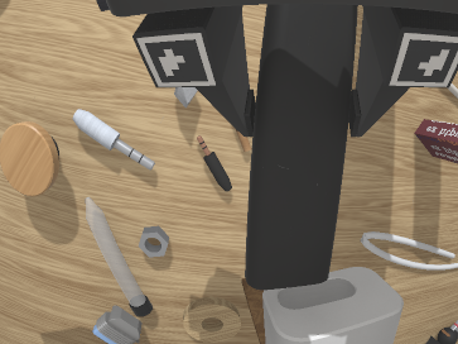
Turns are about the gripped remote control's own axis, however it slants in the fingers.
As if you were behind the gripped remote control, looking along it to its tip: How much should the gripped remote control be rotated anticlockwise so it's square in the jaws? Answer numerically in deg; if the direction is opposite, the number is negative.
-21
